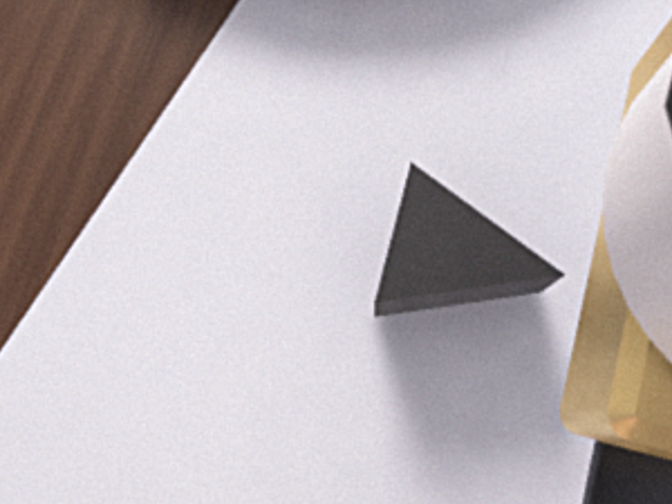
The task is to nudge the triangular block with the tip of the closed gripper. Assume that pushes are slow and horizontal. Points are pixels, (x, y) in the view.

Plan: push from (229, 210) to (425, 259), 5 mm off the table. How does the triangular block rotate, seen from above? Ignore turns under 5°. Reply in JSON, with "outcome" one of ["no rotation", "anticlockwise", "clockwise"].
{"outcome": "no rotation"}
